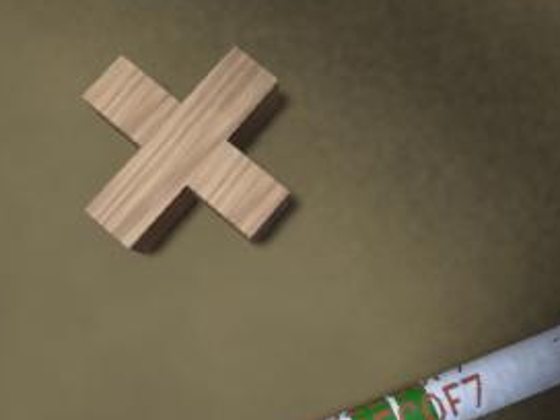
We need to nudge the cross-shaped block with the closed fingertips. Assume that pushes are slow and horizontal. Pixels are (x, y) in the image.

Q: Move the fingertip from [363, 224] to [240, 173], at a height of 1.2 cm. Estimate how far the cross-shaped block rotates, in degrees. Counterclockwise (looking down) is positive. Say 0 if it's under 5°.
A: 0

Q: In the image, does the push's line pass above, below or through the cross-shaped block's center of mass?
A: Through it

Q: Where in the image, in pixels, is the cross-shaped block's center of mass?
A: [189, 152]

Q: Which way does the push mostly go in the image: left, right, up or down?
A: left
